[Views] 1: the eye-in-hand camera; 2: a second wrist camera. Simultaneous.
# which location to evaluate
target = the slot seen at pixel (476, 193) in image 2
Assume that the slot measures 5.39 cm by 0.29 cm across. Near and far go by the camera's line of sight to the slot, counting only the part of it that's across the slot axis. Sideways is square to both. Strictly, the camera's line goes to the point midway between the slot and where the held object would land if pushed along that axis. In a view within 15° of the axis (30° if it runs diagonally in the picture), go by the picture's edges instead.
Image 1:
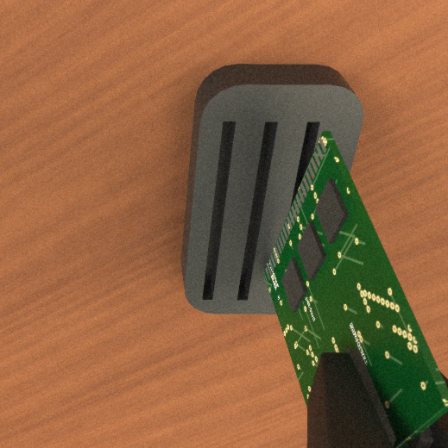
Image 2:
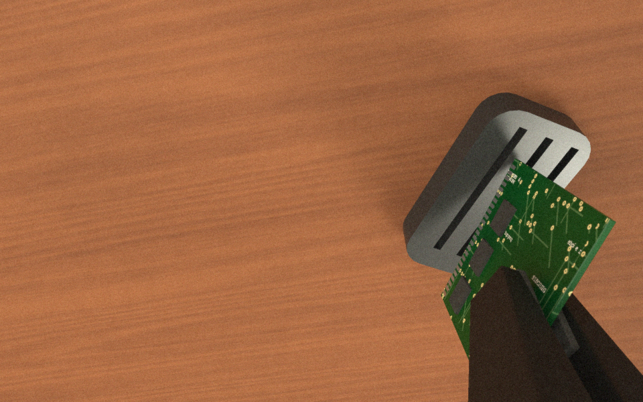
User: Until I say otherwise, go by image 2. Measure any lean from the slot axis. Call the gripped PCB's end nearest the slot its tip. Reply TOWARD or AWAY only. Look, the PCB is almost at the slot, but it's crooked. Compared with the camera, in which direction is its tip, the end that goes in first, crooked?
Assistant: AWAY
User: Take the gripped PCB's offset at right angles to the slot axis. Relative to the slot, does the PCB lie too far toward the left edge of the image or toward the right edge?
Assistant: It lies too far toward the left edge.
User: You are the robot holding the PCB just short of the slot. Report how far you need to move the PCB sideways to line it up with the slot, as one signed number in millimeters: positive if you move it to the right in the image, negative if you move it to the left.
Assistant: +4 mm
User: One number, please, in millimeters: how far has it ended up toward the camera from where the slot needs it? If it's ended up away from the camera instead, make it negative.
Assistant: -8 mm
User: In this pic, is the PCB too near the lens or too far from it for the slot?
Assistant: Too far
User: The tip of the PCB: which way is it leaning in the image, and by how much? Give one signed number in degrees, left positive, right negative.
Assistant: 8°
